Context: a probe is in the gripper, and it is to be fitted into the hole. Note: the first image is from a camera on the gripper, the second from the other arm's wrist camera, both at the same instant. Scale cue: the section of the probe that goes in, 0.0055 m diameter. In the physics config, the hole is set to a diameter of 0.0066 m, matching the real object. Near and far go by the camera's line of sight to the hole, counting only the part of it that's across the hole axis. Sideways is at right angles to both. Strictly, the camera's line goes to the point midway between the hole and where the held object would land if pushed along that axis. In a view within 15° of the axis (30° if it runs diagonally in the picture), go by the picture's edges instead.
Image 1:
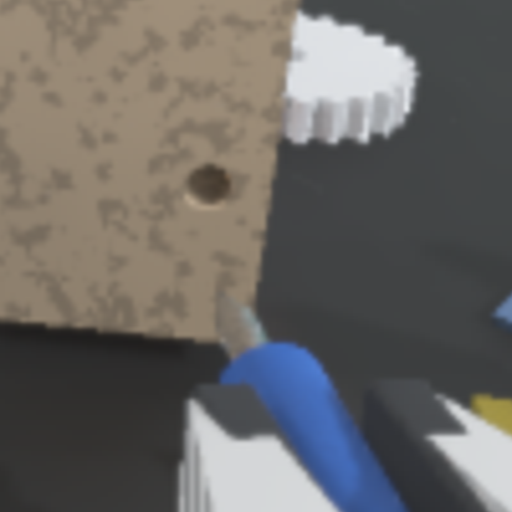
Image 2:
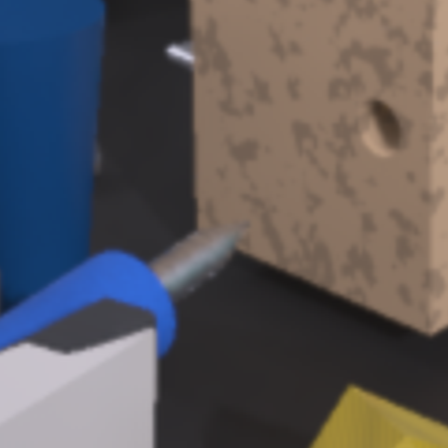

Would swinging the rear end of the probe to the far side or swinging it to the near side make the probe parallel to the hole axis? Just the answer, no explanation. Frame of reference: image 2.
Far side

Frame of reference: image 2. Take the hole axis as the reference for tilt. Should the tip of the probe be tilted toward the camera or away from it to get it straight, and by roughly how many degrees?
Toward the camera, 9°

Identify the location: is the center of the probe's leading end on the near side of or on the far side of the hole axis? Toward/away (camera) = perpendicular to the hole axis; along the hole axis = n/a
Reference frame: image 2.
Far side

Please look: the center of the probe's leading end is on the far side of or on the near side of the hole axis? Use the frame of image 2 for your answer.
Far side

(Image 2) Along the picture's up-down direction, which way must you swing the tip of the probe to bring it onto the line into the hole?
Downward

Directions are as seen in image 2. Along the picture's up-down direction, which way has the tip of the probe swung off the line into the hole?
Upward
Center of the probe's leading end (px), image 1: (218, 292)
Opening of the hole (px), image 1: (208, 187)
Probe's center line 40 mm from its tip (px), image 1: (314, 470)
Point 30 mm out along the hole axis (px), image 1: (224, 286)
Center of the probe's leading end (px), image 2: (247, 223)
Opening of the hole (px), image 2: (379, 127)
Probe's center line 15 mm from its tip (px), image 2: (171, 275)
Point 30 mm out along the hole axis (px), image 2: (205, 205)
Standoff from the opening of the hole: 23.6 mm
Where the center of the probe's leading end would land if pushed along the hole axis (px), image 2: (380, 161)
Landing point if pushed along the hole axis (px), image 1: (206, 215)

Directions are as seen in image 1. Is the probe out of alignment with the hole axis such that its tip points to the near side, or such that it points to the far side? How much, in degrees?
Near side, 3°
